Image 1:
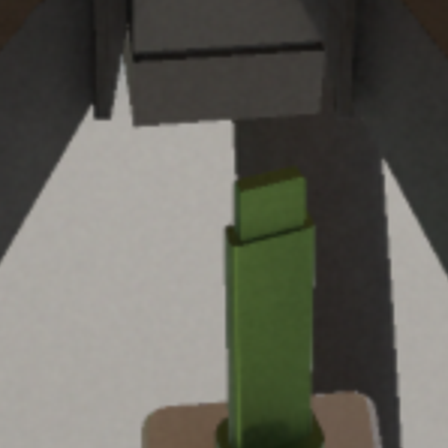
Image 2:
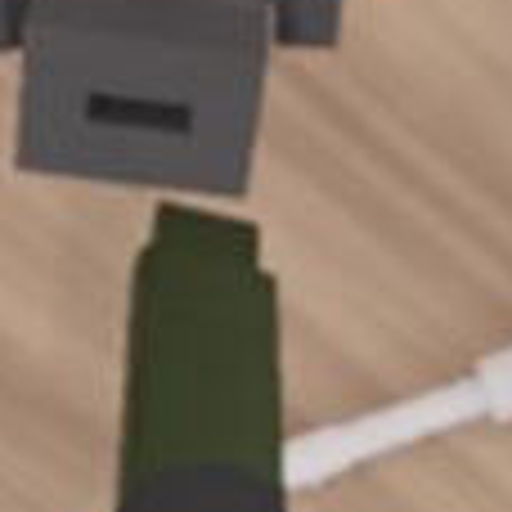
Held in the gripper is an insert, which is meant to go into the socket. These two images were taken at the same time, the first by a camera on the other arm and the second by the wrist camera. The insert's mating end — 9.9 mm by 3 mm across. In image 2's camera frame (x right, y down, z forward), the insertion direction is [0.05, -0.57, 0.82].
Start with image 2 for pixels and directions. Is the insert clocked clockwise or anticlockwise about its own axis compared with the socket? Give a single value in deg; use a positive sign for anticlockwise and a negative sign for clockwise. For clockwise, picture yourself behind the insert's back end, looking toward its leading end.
-9.7

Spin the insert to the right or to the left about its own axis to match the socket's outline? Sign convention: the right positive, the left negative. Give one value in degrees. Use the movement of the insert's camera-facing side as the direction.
-9.7

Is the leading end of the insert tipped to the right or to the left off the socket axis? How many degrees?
Left, 2.8 degrees

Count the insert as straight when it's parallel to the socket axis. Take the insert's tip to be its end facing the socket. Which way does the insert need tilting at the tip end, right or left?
Right
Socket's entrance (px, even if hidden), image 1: [218, 81]
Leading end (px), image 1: [269, 178]
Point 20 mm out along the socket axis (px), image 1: [214, 198]
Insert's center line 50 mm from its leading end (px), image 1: [269, 424]
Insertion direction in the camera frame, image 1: [0.07, -0.88, -0.46]
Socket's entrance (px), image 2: [138, 115]
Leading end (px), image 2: [204, 222]
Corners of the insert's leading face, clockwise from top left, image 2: [160, 198], [257, 221], [248, 245], [152, 222]
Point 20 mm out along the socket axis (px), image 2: [119, 228]
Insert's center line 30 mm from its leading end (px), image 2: [201, 435]
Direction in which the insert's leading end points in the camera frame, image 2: [0.00, -0.57, 0.82]
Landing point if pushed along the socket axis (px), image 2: [214, 124]
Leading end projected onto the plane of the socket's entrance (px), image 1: [274, 78]
